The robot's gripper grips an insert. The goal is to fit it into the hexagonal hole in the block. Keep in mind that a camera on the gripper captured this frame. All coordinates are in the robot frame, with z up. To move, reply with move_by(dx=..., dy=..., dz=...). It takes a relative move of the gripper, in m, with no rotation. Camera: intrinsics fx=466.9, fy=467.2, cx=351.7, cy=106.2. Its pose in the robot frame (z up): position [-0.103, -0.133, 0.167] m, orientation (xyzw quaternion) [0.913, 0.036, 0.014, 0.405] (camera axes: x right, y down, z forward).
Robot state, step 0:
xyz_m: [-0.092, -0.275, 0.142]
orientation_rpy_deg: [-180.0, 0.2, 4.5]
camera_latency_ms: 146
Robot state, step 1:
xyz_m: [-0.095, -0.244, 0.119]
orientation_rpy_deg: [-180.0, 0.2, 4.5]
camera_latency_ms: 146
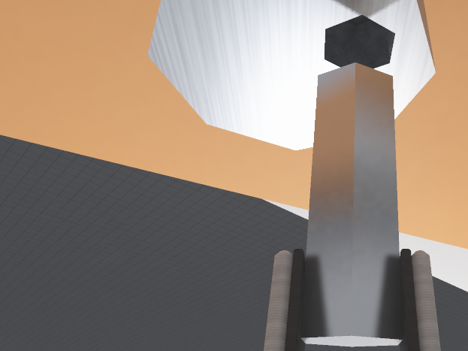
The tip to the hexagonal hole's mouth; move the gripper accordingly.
move_by(dx=0.001, dy=0.000, dz=-0.019)
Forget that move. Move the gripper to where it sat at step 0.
move_by(dx=0.003, dy=-0.031, dz=0.023)
